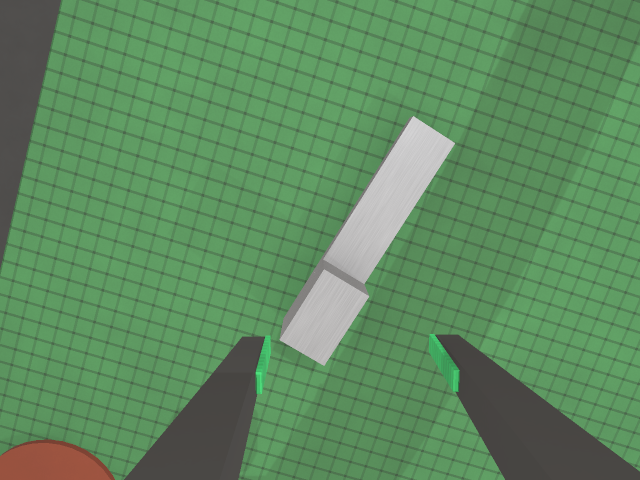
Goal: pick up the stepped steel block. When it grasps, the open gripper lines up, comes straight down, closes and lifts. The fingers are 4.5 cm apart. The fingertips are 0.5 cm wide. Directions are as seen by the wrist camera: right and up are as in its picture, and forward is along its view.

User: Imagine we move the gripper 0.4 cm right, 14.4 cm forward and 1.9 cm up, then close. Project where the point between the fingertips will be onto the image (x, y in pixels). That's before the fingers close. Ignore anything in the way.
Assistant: (342, 258)

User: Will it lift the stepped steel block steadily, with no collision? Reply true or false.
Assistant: false
